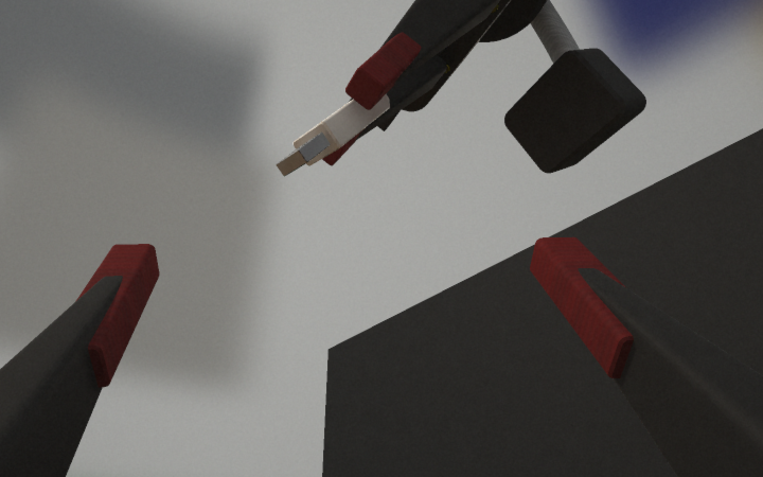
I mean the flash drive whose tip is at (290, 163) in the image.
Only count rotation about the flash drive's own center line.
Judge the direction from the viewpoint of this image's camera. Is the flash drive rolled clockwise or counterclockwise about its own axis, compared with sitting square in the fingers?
Clockwise

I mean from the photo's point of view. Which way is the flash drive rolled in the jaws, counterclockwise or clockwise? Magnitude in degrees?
Clockwise, 19 degrees

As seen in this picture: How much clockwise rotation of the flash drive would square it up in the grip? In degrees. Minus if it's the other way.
-19
